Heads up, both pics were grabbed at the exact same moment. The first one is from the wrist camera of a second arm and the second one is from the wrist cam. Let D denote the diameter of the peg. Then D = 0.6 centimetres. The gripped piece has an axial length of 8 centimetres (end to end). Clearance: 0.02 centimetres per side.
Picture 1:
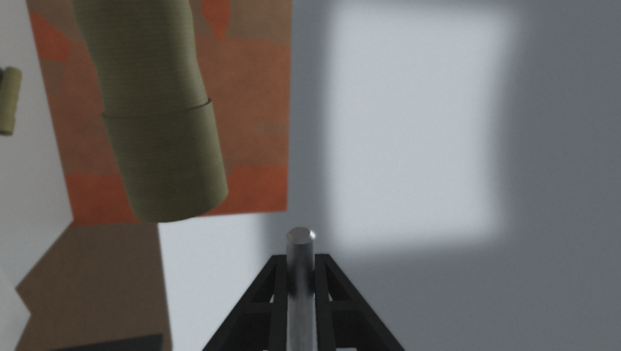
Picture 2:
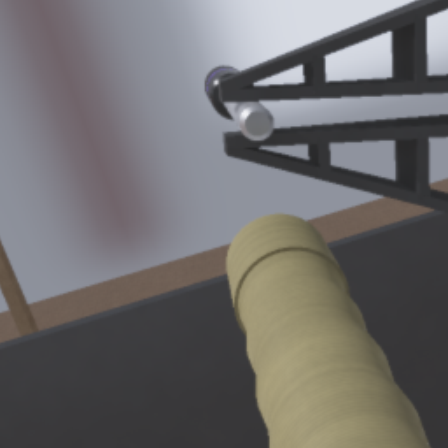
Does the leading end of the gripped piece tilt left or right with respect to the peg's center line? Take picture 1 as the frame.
Right
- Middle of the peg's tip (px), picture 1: [300, 232]
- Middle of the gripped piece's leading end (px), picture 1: [182, 199]
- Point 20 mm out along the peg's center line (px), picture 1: [298, 140]
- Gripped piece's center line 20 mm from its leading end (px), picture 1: [156, 95]
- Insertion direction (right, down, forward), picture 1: [0.00, 0.91, 0.41]
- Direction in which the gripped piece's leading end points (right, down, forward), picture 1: [0.06, 0.91, 0.41]
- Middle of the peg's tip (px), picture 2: [257, 123]
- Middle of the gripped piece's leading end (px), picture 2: [278, 262]
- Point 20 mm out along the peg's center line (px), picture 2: [270, 138]
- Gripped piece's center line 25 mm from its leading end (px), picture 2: [299, 319]
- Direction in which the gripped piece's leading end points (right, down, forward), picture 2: [-0.27, -0.34, 0.90]
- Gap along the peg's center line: 8.6 mm
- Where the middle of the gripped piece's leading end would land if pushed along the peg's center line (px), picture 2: [272, 249]
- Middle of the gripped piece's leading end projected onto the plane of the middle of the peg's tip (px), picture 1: [188, 237]
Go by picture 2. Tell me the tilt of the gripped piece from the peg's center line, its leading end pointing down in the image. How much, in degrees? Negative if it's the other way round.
-3
